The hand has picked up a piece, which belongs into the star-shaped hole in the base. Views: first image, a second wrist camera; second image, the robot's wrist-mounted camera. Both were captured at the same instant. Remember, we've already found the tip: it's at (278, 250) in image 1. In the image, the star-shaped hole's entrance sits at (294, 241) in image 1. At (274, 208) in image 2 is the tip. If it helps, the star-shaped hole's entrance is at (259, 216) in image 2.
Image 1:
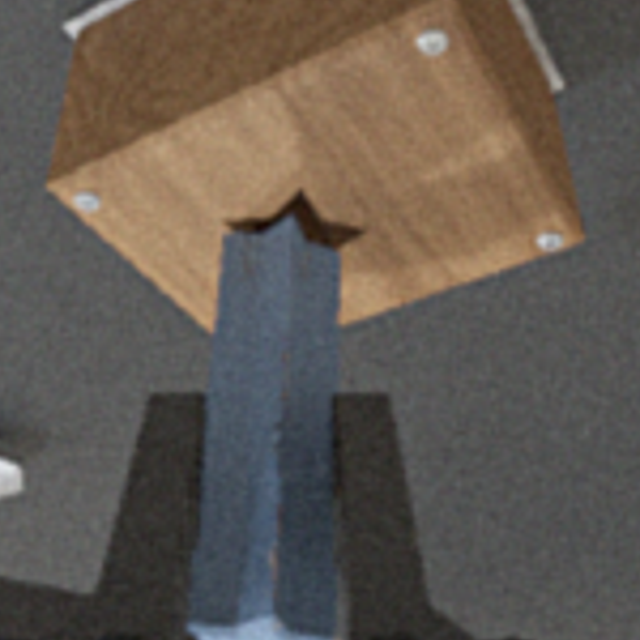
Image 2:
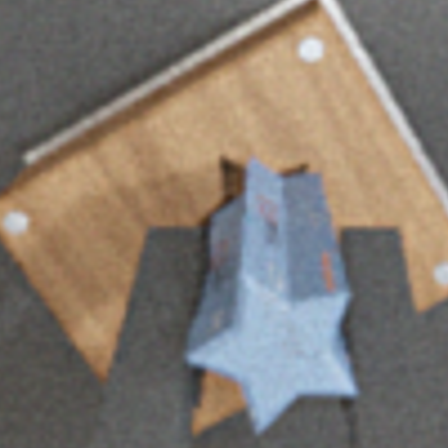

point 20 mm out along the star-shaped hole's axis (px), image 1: (293, 324)
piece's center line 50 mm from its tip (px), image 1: (265, 482)
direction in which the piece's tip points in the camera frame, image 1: [0.03, -0.83, 0.55]
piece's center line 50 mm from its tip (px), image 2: (276, 286)
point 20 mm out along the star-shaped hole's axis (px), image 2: (255, 247)
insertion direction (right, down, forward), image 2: [0.00, -0.25, 0.97]
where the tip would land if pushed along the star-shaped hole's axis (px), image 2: (274, 207)
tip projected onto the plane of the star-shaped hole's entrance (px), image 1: (278, 247)

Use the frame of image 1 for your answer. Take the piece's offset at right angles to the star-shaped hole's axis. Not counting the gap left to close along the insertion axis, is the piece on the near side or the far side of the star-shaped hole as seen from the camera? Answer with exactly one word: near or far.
far

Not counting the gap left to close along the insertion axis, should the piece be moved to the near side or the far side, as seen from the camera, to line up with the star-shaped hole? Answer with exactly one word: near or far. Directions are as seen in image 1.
near

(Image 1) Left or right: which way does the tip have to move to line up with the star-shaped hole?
right

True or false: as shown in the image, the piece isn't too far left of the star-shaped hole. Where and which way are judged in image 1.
False

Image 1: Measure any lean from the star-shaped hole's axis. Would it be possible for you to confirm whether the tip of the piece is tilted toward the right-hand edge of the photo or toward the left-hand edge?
It is tilted toward the right-hand edge.

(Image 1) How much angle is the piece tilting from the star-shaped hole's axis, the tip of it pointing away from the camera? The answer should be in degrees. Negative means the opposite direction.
-2

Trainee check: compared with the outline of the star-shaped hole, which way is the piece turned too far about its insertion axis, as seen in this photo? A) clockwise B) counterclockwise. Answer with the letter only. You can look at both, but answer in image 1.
A

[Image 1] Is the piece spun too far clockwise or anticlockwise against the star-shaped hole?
clockwise

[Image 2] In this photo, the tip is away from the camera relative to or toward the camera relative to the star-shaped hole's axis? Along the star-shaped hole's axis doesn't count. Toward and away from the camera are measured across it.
toward

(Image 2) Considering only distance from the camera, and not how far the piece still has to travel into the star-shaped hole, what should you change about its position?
Move it farther from the camera

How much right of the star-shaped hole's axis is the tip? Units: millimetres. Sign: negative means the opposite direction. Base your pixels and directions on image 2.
3

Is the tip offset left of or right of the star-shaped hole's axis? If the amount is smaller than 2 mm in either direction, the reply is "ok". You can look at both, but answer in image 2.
right
